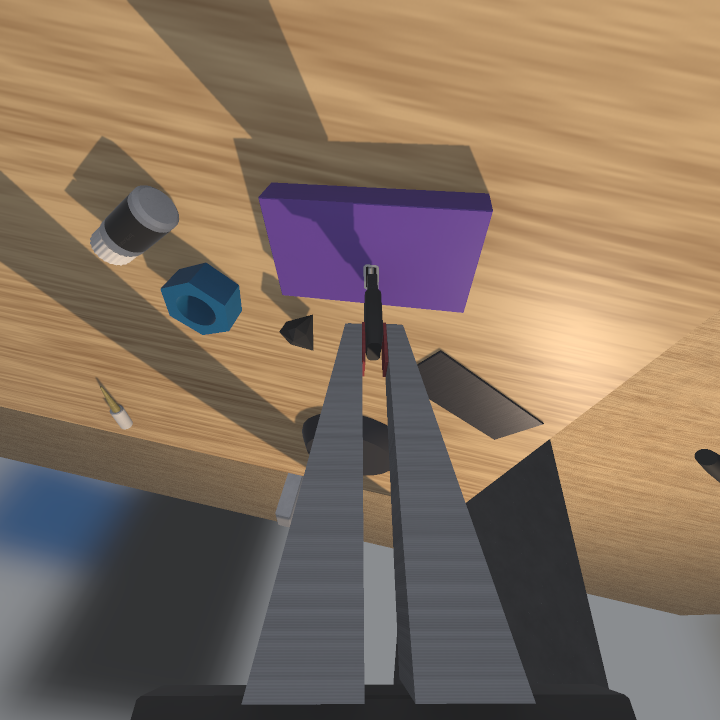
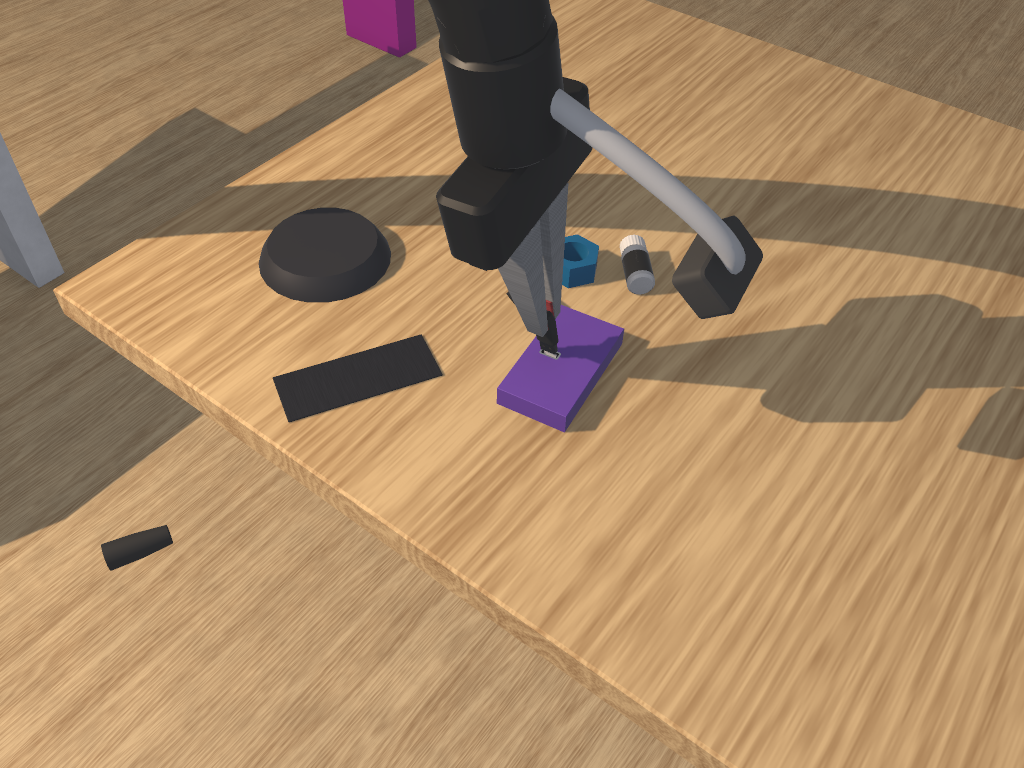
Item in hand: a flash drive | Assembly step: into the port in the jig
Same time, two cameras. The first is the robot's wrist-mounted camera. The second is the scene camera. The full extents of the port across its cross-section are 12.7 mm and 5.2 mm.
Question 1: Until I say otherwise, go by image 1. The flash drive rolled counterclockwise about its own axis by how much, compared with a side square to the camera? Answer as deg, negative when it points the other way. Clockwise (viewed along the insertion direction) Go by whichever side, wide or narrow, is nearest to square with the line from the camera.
-5
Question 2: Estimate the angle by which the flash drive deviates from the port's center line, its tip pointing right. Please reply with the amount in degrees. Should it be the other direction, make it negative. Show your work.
Tip at (371,283)
30 mm back along its center line: (373,329)
If it were straight, that would be at (361,325)
The difference has a component of 12.6 px right
At about 2.32 px/mm, that's 12.6 / 2.32 = 5.4 mm
Its tail end leans asin(5.4 / 30) = 10° that way, so its tip points left
=> -10
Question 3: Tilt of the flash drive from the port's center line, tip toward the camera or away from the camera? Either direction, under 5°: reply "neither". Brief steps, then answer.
Tip at (371,283)
30 mm back along its center line: (373,329)
If it were straight, that would be at (361,325)
The difference has a component of 2.3 px away from the camera
At about 1.64 px/mm, that's 2.3 / 1.64 = 1.4 mm
Its tail end leans asin(1.4 / 30) = 3° that way, so its tip points toward the camera
=> neither
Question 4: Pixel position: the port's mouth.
(371,277)
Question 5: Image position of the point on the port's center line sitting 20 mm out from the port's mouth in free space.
(364,303)
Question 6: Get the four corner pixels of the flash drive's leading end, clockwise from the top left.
(367,273), (377,273), (375,292), (366,292)
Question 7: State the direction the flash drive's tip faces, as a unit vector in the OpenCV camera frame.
[0.00, -0.79, 0.61]
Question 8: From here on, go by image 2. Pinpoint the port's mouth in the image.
(550,353)
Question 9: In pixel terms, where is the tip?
(549,349)
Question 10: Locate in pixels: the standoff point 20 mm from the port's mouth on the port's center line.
(551,333)
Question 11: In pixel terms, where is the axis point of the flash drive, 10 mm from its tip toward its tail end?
(547,341)
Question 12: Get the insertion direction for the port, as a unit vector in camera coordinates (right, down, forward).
[-0.02, 0.67, 0.74]
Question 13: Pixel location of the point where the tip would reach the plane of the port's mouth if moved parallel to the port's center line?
(548,353)
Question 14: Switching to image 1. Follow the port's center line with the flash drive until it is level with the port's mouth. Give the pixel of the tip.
(372,278)
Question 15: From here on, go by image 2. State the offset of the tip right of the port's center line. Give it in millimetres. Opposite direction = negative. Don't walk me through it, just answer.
-0.8
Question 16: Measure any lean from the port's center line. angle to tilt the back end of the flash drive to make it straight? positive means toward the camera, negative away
-7°
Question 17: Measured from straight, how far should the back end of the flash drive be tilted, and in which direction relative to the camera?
7°, away from the camera
